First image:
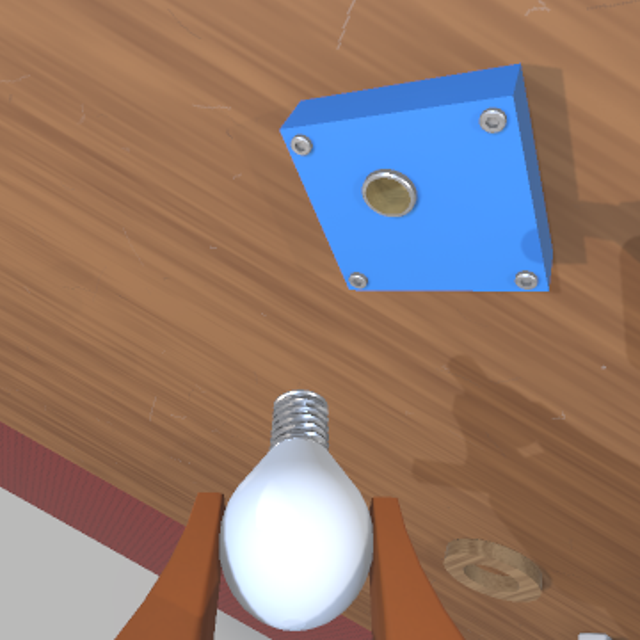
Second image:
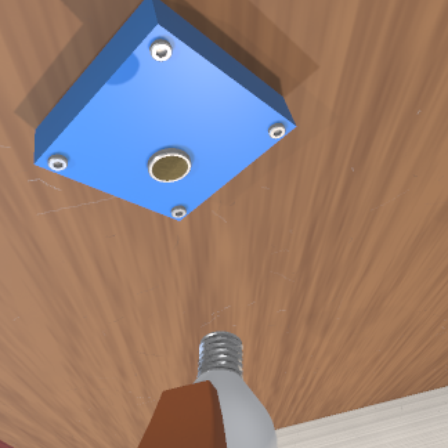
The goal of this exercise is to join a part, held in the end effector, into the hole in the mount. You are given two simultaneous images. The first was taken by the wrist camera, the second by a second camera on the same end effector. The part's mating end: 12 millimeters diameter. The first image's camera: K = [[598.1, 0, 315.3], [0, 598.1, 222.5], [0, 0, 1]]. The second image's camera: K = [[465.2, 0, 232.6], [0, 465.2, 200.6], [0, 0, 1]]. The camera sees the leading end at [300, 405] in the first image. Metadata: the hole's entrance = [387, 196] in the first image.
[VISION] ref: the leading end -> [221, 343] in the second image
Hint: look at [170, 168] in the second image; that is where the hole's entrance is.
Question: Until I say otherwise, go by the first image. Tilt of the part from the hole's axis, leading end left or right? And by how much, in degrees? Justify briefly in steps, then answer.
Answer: Leading end at [300, 405]
30 mm back along its center line: [296, 551]
If it were straight, that would be at [239, 548]
The difference has a component of 52.8 px right
At about 5.76 px/mm, that's 52.8 / 5.76 = 9.2 mm
Its rear end leans asin(9.2 / 30) = 18° that way, so its leading end points left
Answer: Left, 18°
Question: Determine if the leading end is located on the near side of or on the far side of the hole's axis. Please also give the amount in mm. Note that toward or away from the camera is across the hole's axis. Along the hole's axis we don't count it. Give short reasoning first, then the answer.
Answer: The first image: leading end at [300, 405], hole at [387, 196]
The second image: leading end at [221, 343], hole at [170, 168]
Let g be the gap along the axis, d the offset away from the first image's camera, and s the offset to the right in the first image
s ≈ 0.9 mm
In the first image it looks 48.1 mm out along the axis: 0.66 g + 0.75 d = 48.1
In the second image it looks 4.2 mm across the axis (right is positive): 0.99 d - 0.13 s = 4.2
Solving: g = 67.9 mm, d = 4.4 mm
Answer: Far side, 4.4 mm
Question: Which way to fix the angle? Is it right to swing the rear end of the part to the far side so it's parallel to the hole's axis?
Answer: Yes
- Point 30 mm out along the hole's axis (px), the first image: [356, 268]
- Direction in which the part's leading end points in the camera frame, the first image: [0.01, -0.59, 0.80]
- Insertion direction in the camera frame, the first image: [0.35, -0.63, 0.69]
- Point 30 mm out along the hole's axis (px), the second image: [183, 236]
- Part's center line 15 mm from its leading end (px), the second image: [219, 394]
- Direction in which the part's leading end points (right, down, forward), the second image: [0.01, -0.59, 0.80]
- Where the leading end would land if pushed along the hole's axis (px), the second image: [181, 163]
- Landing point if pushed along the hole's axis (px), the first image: [386, 208]
